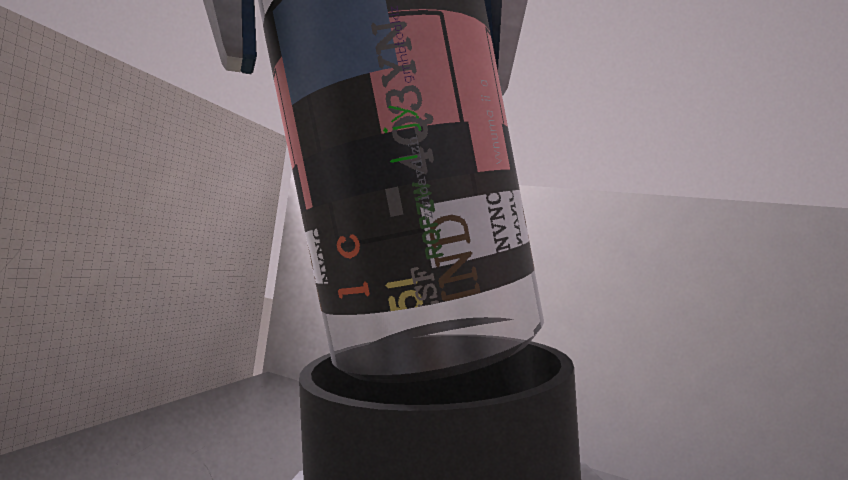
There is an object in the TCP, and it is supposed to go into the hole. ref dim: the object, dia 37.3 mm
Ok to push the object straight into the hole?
No. Tilt the object's tail end 8 deg right and 4 deg away from the camera, pivoting on its leading end. Then slide it straight in.
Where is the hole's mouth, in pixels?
[434, 360]
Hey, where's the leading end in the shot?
[438, 344]
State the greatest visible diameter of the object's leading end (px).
191 px
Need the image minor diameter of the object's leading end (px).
55 px
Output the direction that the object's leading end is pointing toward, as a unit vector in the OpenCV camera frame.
[0.19, 0.98, 0.03]
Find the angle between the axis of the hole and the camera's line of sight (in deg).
75 deg
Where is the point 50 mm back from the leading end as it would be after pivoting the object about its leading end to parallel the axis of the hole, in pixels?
[423, 66]
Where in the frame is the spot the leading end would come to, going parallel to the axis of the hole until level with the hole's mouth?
[439, 361]
